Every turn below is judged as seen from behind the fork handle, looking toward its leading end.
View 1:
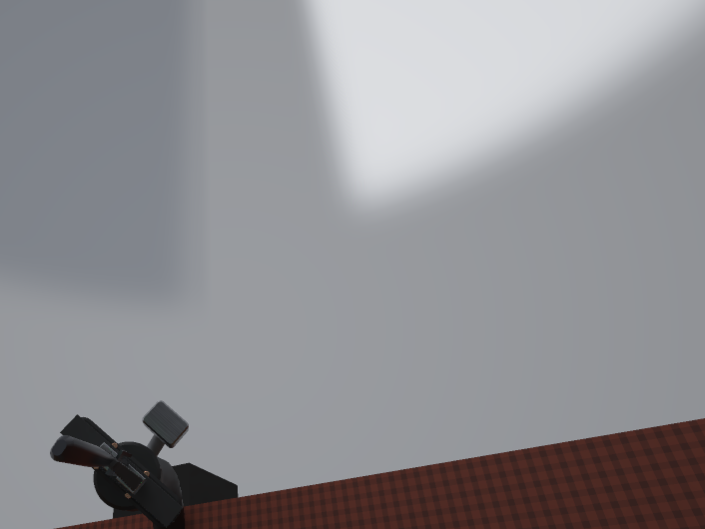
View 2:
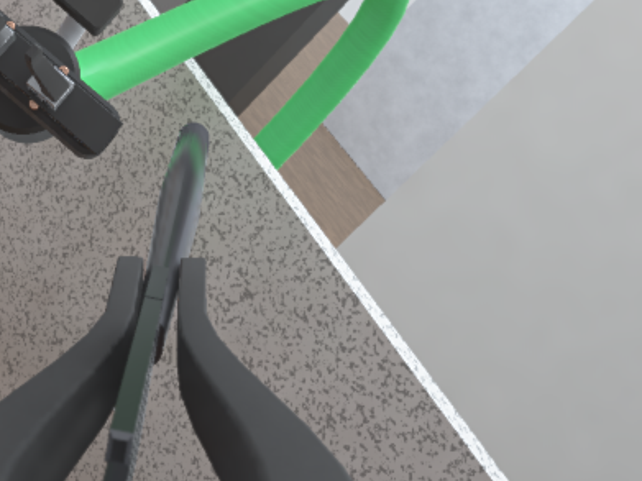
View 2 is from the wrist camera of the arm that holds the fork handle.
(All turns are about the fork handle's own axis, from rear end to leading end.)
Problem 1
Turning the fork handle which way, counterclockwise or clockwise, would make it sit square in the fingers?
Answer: counterclockwise

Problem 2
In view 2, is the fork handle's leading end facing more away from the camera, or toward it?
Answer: away

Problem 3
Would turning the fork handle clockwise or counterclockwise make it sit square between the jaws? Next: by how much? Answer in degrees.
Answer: counterclockwise, 8°
